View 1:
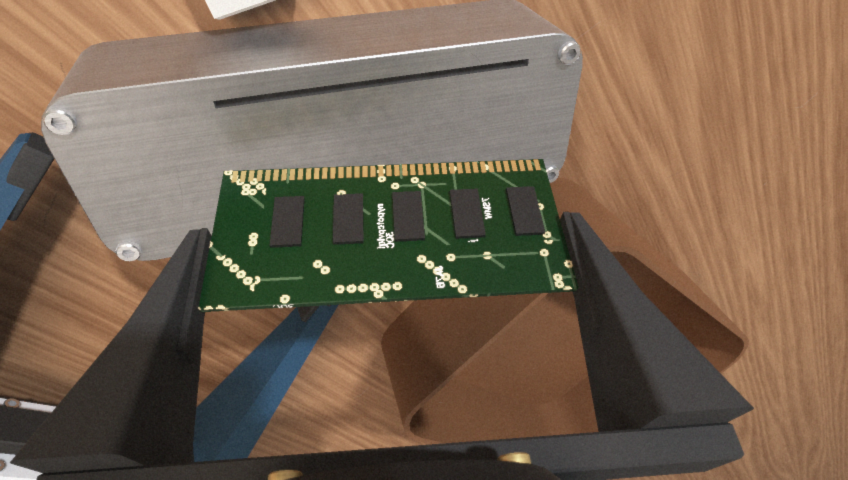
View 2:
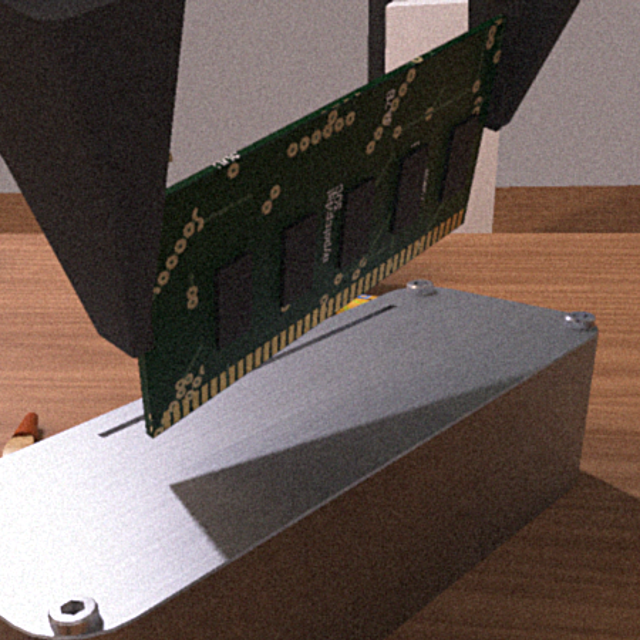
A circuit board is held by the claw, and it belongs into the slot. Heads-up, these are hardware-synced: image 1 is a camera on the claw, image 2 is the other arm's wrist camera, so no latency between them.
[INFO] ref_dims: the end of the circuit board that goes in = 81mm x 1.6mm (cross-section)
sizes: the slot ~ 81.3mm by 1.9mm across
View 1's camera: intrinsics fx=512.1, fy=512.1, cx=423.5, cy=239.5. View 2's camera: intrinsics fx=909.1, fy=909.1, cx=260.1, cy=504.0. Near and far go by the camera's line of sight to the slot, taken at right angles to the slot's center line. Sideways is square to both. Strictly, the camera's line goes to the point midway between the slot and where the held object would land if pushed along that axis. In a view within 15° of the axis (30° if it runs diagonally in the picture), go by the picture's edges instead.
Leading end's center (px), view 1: x=386, y=166
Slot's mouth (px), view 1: x=380, y=82
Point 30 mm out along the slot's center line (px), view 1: x=410, y=138
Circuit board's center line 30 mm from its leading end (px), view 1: x=391, y=267
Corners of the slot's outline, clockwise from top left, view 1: x=219, y=100, x=523, y=59, x=522, y=66, x=222, y=107
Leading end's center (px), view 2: x=324, y=316
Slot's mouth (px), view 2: x=267, y=361
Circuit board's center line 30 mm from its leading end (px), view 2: x=338, y=153
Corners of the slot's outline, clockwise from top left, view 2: x=104, y=431, x=386, y=306, x=393, y=308, x=111, y=434
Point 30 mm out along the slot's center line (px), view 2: x=259, y=201
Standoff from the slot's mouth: 13.0 mm
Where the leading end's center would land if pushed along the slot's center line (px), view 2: x=325, y=386
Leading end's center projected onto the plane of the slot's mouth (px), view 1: x=376, y=142
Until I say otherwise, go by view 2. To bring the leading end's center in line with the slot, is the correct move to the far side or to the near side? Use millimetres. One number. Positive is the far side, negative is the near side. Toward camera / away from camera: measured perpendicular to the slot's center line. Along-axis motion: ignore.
+13.2
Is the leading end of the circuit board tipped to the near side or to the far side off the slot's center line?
Far side
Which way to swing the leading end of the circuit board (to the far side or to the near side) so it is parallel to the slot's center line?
Near side
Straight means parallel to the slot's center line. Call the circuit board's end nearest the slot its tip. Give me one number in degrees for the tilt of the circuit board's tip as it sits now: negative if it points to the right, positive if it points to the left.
+4°
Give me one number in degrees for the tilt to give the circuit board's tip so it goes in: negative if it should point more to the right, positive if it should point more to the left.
-4°
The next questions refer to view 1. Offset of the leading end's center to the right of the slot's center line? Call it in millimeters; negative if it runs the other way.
-7.8
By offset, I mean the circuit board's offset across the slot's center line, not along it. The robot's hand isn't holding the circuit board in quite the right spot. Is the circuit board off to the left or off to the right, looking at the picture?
It's off to the left.
